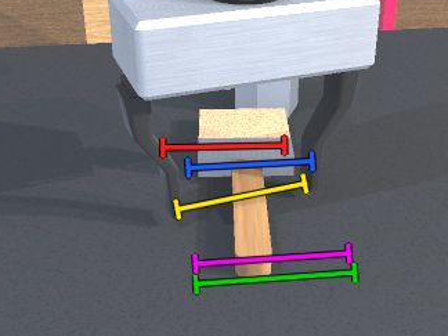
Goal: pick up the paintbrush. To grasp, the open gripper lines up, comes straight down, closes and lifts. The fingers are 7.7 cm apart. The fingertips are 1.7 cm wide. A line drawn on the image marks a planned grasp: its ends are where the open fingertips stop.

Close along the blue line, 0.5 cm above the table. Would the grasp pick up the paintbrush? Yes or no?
Yes
